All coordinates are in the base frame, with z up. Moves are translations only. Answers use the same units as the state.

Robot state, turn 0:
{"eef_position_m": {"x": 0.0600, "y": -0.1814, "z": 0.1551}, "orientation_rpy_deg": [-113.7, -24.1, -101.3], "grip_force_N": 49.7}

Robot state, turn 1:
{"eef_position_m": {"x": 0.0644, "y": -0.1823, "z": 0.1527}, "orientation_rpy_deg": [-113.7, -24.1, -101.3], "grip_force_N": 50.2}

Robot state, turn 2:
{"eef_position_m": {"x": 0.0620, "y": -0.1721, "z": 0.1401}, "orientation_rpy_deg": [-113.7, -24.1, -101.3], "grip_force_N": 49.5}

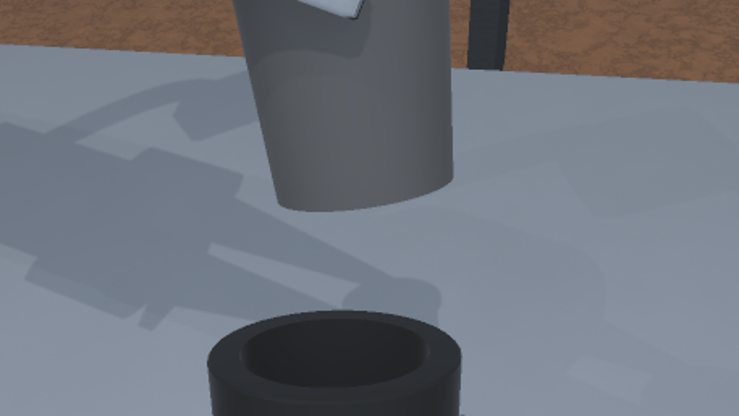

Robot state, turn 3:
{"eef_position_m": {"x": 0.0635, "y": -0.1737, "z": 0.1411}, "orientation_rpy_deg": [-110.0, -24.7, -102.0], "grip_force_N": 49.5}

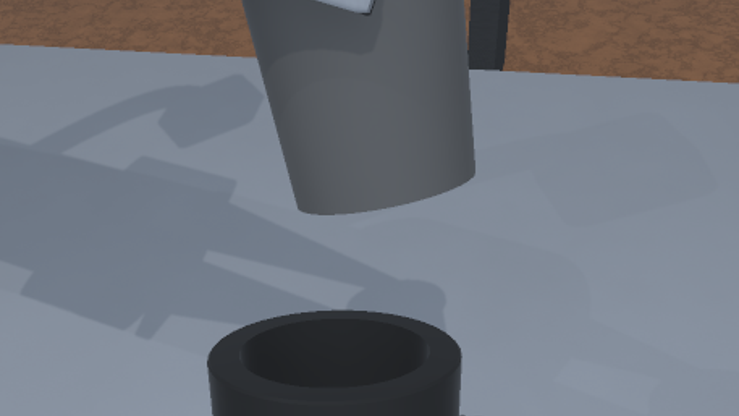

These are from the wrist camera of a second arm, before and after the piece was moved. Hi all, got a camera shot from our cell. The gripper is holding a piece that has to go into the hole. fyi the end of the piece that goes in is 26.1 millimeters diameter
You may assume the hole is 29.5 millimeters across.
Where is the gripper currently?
{"x": 0.0635, "y": -0.1737, "z": 0.1411}
